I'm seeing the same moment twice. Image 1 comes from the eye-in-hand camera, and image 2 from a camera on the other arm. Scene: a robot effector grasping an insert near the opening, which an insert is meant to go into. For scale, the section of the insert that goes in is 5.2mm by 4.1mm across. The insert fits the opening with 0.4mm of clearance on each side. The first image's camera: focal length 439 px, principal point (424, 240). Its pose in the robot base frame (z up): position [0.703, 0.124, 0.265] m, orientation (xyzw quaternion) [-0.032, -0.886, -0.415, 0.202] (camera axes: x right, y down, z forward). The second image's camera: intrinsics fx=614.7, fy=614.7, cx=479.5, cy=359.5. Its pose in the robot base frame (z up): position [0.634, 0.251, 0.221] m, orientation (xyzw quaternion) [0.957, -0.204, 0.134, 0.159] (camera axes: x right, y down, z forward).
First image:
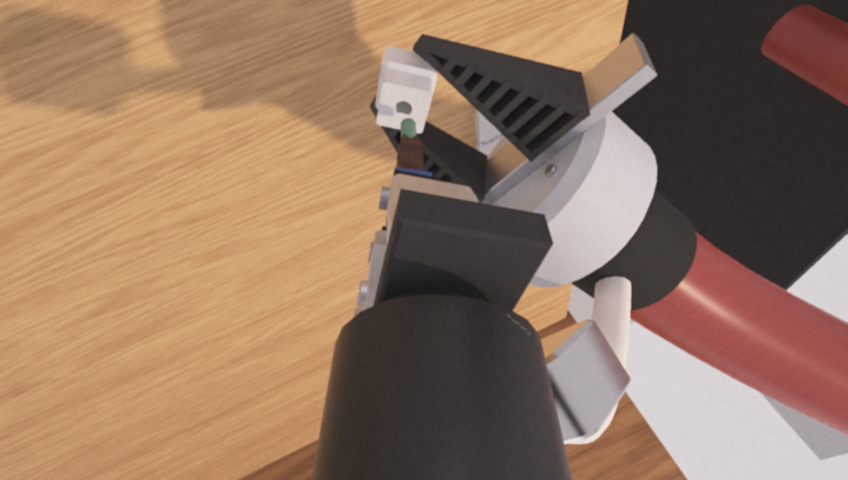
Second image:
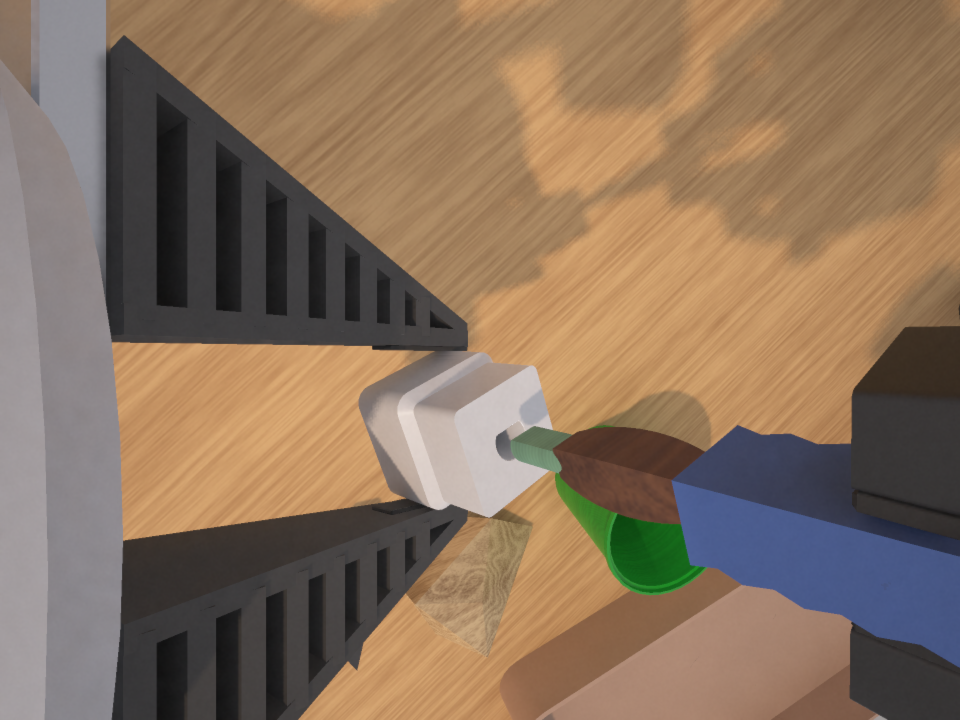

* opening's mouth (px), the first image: (403, 109)
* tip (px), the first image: (408, 124)
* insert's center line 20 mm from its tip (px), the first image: (409, 163)
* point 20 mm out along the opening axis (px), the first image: (399, 144)
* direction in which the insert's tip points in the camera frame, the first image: [-0.05, -0.77, 0.63]
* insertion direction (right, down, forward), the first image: [0.03, -0.75, 0.66]
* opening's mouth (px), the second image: (511, 439)
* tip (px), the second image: (524, 442)
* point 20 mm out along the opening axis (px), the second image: (628, 464)
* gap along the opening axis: 5.5 mm
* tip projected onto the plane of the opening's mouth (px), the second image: (496, 436)
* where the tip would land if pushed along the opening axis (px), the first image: (409, 114)
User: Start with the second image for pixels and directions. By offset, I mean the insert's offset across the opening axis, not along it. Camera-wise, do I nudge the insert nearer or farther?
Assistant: farther
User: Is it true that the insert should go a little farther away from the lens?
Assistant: Yes
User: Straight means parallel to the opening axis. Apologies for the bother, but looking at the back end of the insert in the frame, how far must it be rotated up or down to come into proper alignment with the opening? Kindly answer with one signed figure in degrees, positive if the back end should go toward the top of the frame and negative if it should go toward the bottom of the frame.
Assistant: +2.1°
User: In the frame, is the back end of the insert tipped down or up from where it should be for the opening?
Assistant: down
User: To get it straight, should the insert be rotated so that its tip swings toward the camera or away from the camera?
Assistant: Toward the camera
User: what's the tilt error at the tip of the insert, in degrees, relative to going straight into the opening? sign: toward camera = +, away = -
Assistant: -4.3°
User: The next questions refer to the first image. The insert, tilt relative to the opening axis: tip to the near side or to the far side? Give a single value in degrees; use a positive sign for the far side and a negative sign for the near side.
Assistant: -1.3
